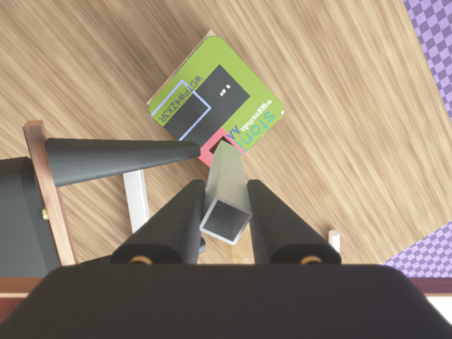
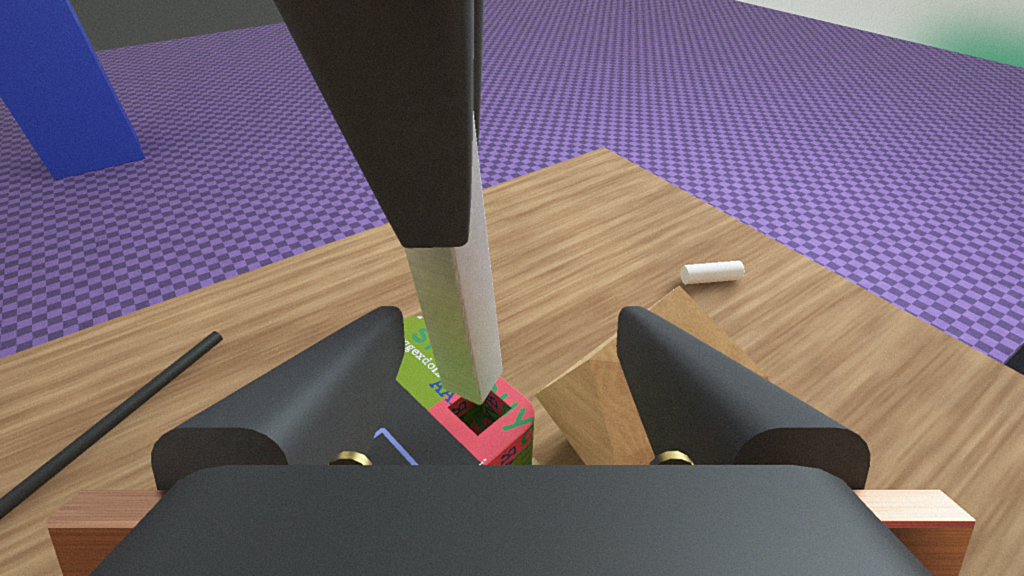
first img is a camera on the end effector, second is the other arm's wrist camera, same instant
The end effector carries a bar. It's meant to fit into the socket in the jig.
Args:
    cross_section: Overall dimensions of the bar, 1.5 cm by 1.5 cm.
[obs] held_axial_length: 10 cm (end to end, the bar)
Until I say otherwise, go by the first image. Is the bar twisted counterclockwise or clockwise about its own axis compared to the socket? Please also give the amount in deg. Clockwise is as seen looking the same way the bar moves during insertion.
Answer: 17° counterclockwise

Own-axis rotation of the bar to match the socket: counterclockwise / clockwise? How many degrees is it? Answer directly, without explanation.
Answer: 17° clockwise

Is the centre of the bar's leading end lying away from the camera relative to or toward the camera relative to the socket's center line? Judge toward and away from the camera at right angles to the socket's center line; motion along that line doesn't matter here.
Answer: Toward

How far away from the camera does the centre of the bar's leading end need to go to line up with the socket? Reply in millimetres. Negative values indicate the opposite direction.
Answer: 1.5

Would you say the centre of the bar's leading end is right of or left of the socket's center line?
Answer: Right

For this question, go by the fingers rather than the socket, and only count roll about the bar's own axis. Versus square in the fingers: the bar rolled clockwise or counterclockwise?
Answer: Clockwise

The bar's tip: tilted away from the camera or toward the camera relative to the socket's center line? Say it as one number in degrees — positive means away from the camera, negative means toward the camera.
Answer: 5

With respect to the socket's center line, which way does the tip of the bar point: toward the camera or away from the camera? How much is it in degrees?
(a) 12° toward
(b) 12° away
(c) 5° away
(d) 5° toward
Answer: c
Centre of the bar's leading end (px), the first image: (225, 153)
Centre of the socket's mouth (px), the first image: (223, 150)
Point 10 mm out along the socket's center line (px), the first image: (224, 153)
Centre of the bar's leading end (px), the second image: (472, 378)
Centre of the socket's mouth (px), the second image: (479, 407)
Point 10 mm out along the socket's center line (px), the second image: (478, 389)
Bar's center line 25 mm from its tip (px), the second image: (463, 330)
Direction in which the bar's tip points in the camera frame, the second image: [0.05, 0.68, 0.73]
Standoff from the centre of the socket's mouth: 15.4 mm
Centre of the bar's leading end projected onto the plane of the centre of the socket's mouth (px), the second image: (474, 406)
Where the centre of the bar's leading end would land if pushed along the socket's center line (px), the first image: (223, 147)
